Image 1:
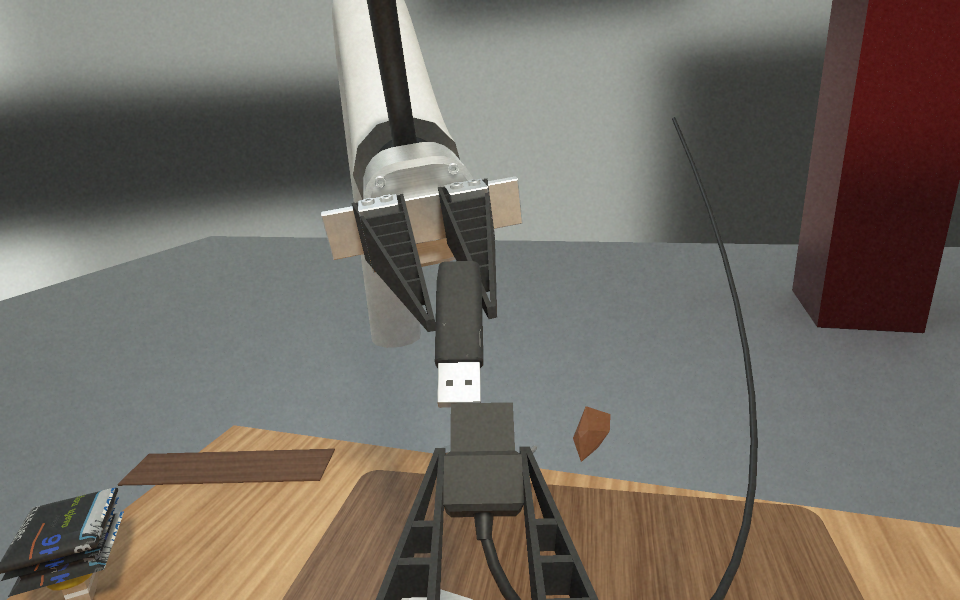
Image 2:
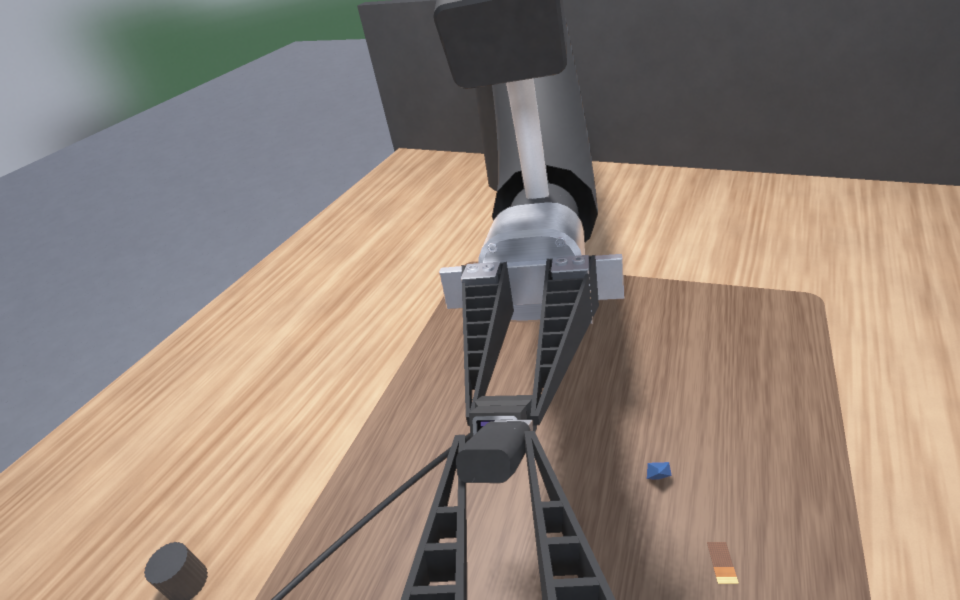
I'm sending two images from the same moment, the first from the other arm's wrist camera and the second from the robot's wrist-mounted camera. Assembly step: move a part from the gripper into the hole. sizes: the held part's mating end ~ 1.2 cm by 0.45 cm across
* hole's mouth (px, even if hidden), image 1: (481, 408)
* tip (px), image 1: (459, 405)
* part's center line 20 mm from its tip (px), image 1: (459, 339)
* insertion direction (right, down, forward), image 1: [0.02, 0.87, -0.50]
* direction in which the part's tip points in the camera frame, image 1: [0.02, 0.87, -0.49]
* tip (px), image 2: (513, 427)
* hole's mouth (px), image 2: (495, 427)
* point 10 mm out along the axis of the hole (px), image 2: (488, 434)
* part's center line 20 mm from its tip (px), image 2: (502, 441)
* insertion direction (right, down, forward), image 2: [0.22, 0.02, 0.97]
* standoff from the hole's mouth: 1.0 mm
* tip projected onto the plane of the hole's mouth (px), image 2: (514, 426)
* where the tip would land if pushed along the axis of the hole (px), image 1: (459, 408)
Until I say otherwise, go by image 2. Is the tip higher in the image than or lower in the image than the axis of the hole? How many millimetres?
0.5 mm higher
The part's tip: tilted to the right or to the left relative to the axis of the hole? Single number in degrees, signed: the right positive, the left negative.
0
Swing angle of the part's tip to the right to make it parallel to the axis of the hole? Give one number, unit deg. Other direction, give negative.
0
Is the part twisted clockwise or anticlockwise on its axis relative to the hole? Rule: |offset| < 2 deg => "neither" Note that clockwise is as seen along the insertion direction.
neither
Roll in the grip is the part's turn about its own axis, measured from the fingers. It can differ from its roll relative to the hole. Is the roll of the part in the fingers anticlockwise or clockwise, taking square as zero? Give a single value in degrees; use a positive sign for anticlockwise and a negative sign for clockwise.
0
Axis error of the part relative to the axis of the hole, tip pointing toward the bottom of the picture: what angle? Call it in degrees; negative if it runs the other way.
1
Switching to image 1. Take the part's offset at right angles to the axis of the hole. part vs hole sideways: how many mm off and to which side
6.2 mm, left
